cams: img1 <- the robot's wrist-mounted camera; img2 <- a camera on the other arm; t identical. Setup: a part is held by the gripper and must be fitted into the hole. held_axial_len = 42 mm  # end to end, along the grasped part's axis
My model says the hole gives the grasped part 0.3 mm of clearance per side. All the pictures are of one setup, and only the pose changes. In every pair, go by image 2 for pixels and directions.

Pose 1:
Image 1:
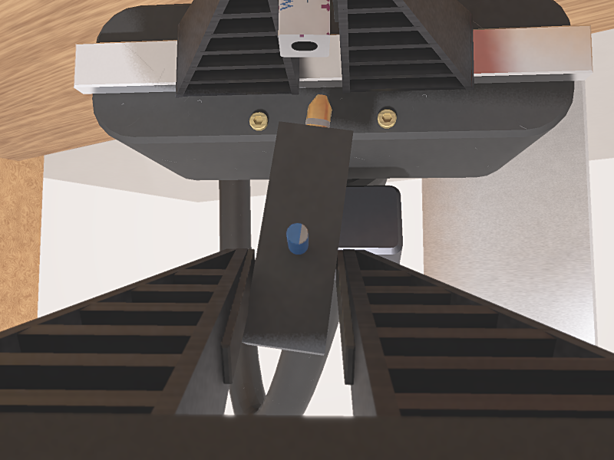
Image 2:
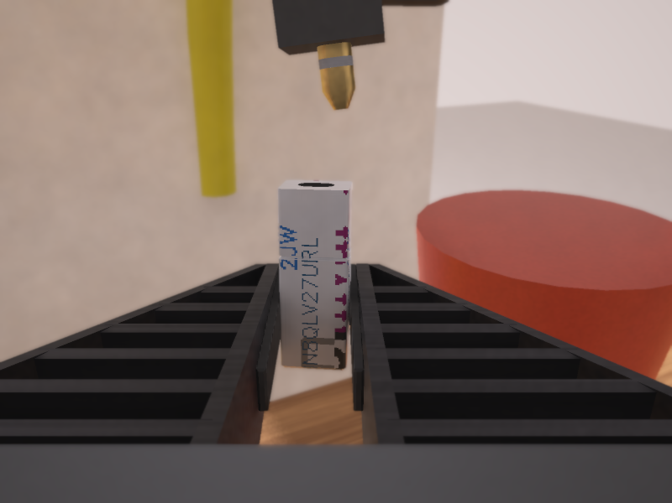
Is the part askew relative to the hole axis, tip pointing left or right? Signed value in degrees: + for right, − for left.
7

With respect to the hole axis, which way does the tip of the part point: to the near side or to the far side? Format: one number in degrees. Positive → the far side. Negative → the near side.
-4

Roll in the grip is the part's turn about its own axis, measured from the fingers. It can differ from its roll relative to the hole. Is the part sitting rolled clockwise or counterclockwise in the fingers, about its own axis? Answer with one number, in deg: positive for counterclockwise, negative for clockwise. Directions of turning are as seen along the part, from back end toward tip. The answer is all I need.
0

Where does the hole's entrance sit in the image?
(316, 184)

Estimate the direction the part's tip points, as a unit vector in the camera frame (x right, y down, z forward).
[0.12, 0.97, 0.21]

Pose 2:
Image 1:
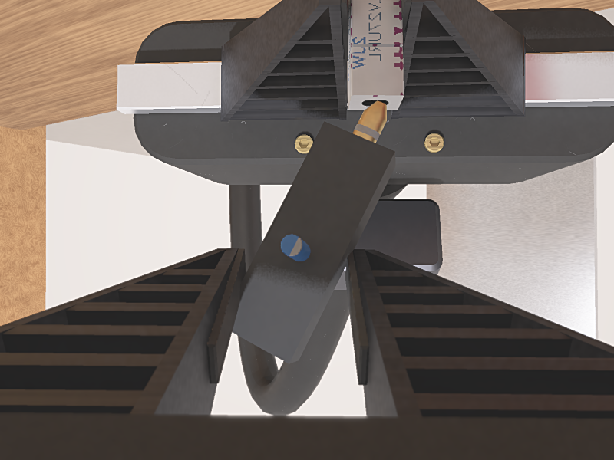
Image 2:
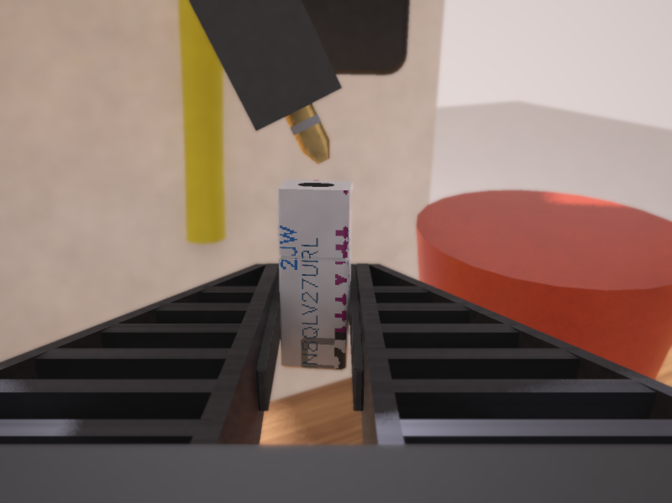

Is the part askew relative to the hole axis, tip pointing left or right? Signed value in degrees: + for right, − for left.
26

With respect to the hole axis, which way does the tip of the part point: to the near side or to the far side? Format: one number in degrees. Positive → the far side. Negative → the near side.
-1

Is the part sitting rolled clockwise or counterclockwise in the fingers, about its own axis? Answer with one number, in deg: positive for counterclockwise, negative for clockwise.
11

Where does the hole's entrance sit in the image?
(316, 184)

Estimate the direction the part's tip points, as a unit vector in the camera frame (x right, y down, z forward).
[0.44, 0.87, 0.24]

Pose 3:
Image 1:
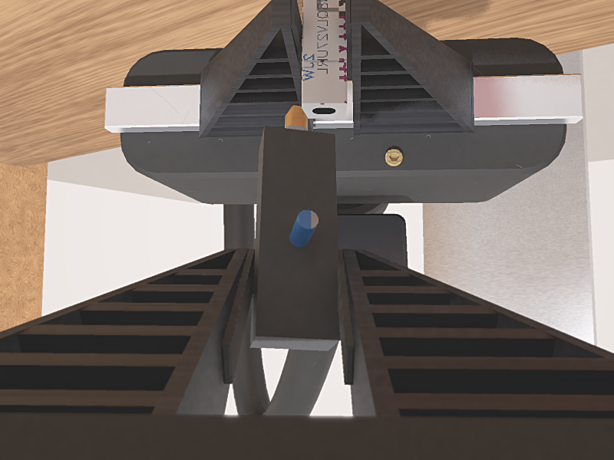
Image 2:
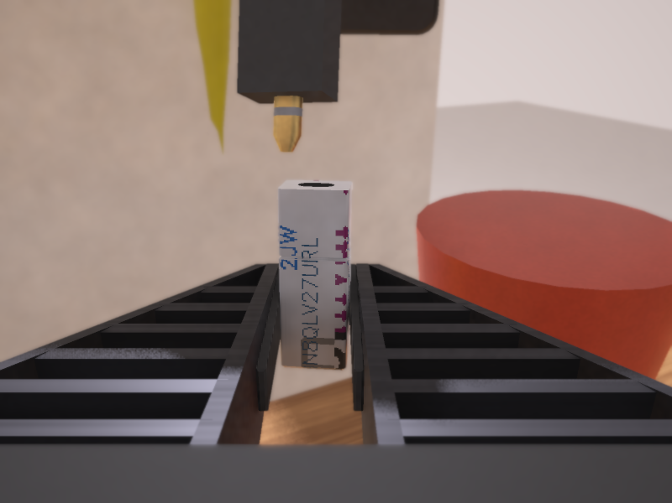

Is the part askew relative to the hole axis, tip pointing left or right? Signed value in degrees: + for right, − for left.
-2

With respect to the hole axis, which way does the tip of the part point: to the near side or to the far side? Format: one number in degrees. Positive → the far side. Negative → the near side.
-13

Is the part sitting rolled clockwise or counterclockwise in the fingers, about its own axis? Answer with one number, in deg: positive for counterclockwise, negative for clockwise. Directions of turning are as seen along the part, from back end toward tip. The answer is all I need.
-12

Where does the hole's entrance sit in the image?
(316, 184)

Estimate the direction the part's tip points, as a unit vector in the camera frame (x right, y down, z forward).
[-0.04, 1.00, 0.06]
